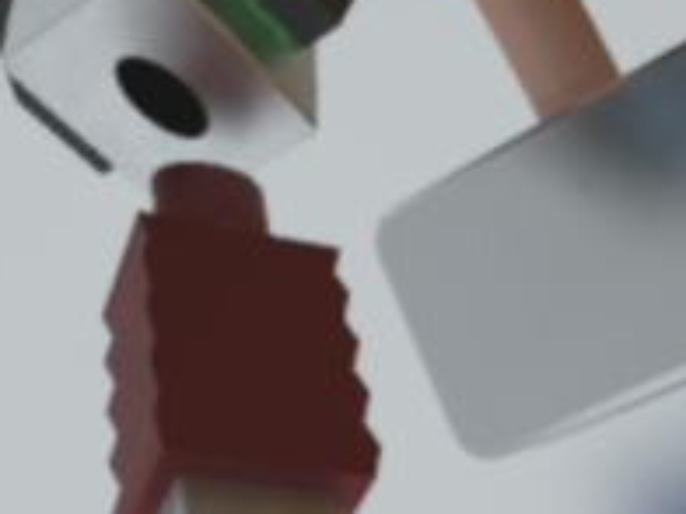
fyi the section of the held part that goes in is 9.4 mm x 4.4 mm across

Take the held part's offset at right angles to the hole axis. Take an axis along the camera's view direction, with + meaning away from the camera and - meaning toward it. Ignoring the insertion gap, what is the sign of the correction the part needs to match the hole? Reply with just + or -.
-
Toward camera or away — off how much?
4.1 mm away from the camera.
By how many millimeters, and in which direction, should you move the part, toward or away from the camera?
4.1 mm toward the camera
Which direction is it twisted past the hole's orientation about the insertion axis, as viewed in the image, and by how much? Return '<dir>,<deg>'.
counterclockwise,32.8
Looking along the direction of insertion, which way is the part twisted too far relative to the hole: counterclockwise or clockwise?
counterclockwise
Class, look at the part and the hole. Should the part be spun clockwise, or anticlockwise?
clockwise
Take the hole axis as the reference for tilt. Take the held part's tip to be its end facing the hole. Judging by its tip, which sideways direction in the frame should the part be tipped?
Right
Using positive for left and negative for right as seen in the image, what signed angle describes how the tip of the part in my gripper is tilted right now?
6.6°
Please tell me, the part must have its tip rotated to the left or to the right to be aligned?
To the right.
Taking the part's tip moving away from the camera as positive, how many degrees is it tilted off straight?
3.3°
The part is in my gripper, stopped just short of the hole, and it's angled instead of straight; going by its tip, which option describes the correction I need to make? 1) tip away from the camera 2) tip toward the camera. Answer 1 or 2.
2
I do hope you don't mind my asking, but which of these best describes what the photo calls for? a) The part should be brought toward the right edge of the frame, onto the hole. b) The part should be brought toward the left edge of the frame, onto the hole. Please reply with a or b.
b
